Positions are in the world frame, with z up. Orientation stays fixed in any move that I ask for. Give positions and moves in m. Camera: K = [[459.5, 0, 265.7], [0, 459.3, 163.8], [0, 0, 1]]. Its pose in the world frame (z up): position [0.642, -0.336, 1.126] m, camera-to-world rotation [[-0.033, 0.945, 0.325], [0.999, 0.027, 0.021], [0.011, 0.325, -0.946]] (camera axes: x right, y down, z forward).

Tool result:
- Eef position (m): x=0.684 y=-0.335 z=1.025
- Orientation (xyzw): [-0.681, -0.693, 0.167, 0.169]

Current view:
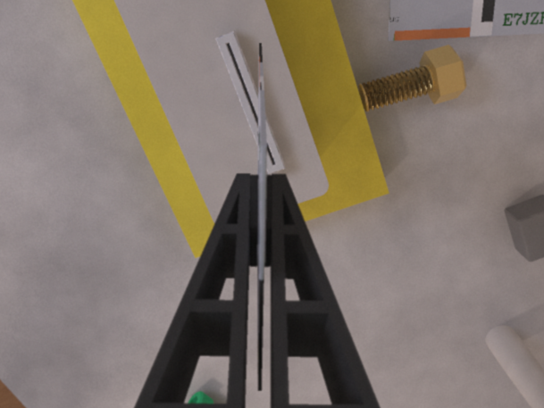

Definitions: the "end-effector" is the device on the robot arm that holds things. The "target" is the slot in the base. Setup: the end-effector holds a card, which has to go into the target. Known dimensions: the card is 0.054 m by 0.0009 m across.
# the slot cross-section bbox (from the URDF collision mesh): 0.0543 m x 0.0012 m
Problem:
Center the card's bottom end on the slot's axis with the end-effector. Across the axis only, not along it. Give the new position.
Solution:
x=0.686 y=-0.338 z=1.025
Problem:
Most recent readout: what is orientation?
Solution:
[-0.681, -0.693, 0.167, 0.169]
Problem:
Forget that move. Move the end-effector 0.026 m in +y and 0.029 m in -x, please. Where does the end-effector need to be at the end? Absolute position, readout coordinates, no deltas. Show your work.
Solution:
Now at x=0.684 y=-0.335 z=1.025
Move by x=-0.029 y=0.026 z=0.000
x: 0.684 - 0.029 = 0.655
y: -0.335 + 0.026 = -0.309
z: 1.025 + 0.000 = 1.025
So: x=0.655 y=-0.309 z=1.025
